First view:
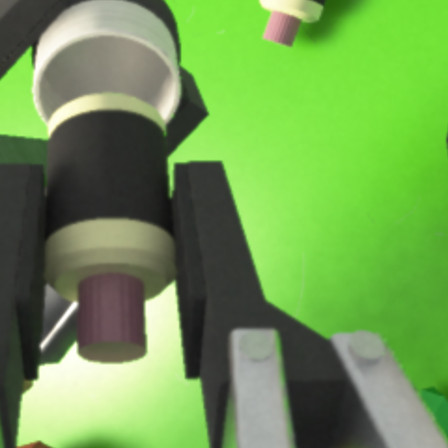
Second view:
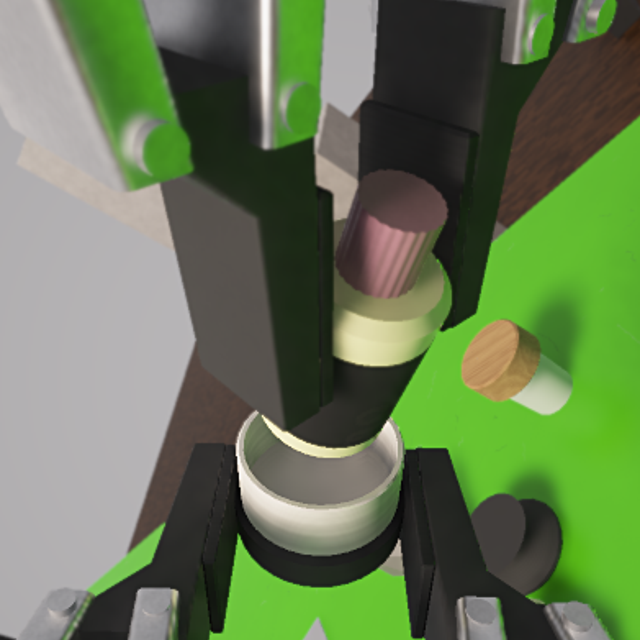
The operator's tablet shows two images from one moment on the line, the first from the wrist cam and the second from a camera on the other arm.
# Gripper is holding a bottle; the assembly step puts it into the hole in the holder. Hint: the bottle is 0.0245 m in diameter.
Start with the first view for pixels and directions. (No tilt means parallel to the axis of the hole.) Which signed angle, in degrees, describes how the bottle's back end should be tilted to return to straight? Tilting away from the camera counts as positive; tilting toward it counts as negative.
-17°
